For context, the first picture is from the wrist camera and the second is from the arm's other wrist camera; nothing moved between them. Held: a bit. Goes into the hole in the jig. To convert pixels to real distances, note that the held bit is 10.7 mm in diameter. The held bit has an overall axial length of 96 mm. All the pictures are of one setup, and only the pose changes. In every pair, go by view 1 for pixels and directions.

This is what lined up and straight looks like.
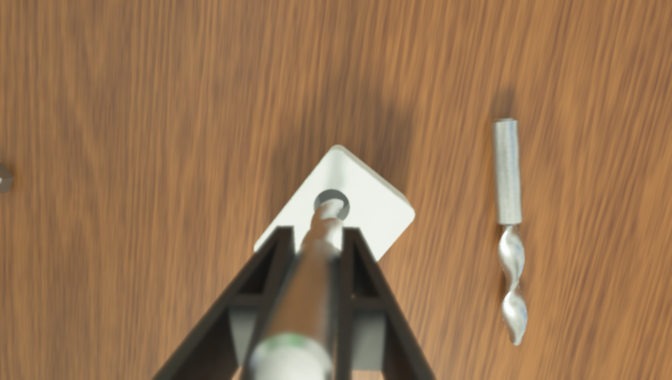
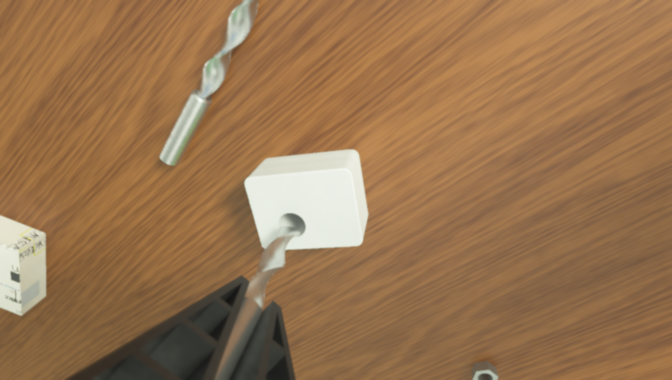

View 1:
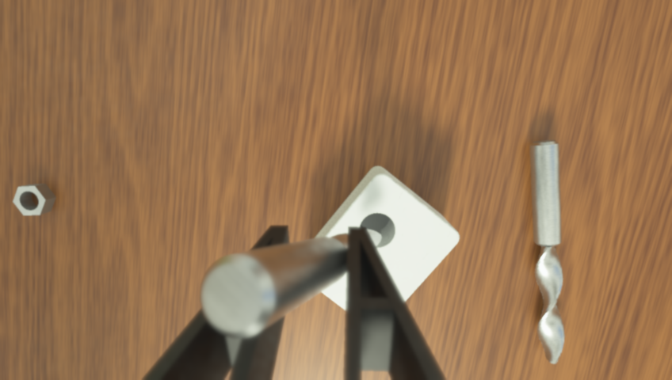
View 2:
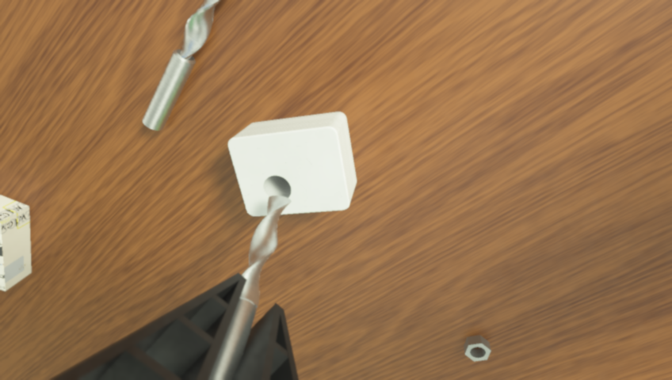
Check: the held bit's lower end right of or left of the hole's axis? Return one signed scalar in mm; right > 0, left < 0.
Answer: -3.8

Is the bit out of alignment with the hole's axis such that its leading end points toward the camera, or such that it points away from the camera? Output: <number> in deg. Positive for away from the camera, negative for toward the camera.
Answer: 15

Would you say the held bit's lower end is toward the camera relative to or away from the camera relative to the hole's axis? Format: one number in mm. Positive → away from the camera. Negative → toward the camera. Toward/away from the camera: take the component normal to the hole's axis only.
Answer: 1.6
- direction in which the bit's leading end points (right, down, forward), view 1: [0.26, 0.06, 0.96]
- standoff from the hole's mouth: 9.3 mm

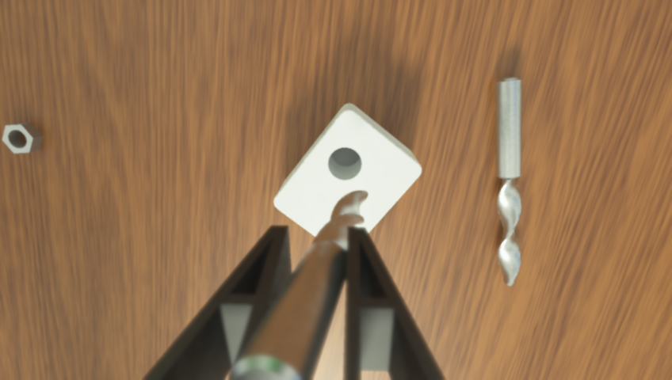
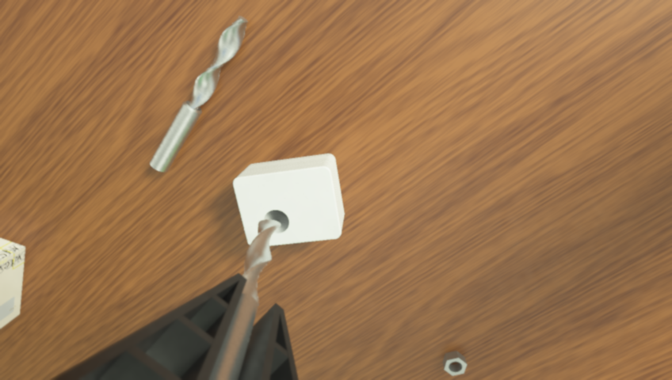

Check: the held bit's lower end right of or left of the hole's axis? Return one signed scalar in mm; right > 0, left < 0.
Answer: 4.6

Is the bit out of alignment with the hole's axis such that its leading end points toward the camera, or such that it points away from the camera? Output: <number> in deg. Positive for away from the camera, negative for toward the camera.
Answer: 3

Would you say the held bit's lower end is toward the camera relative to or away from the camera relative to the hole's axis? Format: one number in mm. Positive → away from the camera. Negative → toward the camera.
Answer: 7.7
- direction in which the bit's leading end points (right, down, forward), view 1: [0.17, -0.24, 0.96]
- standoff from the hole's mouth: 22.0 mm
